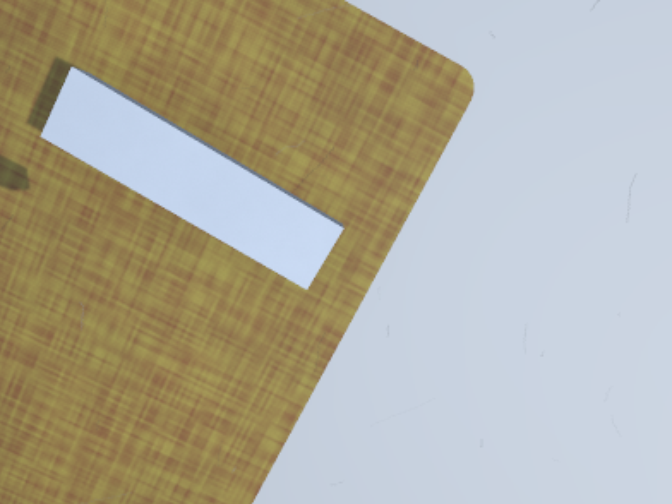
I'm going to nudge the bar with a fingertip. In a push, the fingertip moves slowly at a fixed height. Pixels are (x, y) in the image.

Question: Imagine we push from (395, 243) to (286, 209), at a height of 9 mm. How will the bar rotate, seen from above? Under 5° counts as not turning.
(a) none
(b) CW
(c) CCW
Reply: a
